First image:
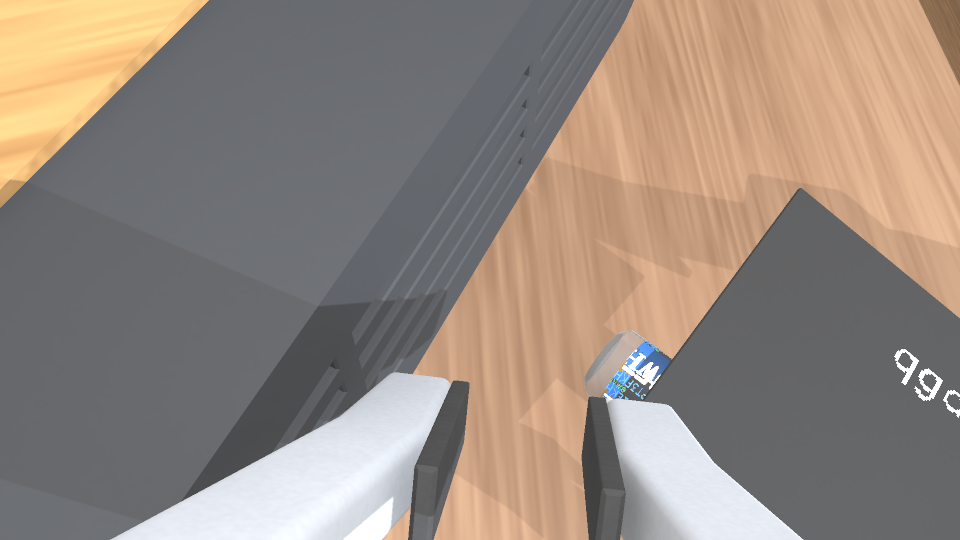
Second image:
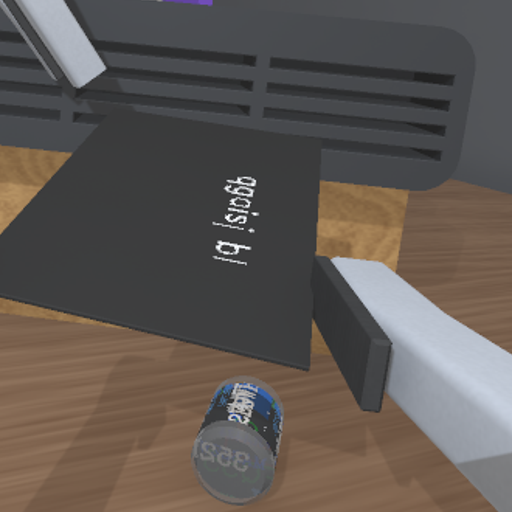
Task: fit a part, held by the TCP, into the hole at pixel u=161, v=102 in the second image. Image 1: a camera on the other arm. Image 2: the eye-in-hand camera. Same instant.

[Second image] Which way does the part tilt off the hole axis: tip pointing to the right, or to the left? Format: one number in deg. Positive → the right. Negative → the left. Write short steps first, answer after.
Tip at x=213, y=124
50 mm back along its center line: x=172, y=212
If it were straight, that would be at x=232, y=156
The difference has a component of 58.2 px to the left
At about 5.3 px/mm, that's 58.2 / 5.3 = 11.0 mm
Its rear end leans asin(11.0 / 50) = 13° that way, so its tip points to the right
=> 13
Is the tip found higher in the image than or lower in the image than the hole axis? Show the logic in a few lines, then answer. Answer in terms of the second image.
Tip at x=213, y=124, hole at x=161, y=102
Gap along the axis ≈ 43.5 mm
Pushed straight in, it lands at x=204, y=108
Its miss has a component of 5.8 px toward the bottom of the picture
Scale that way ≈ 3.09 px/mm
Offset = 5.8 / 3.09 = 1.9 mm
=> lower
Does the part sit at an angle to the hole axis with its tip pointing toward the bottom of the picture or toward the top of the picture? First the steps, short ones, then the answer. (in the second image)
Tip at x=213, y=124
50 mm back along its center line: x=172, y=212
If it were straight, that would be at x=232, y=156
The difference has a component of 60.8 px toward the bottom of the picture
At about 5.16 px/mm, that's 60.8 / 5.16 = 11.8 mm
Its rear end leans asin(11.8 / 50) = 14° that way, so its tip points toward the top of the picture
=> up
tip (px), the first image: x=725, y=287
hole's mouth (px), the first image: x=454, y=246
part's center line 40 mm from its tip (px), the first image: x=918, y=450
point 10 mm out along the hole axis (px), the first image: x=507, y=269
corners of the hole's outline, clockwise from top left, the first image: x=526, y=126, x=525, y=138, x=368, y=387, x=366, y=379
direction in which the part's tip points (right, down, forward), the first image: [-0.75, -0.65, 0.09]
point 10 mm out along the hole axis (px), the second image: x=161, y=105
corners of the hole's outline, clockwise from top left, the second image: x=76, y=88, x=250, y=106, x=248, y=116, x=75, y=98
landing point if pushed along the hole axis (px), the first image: x=490, y=189
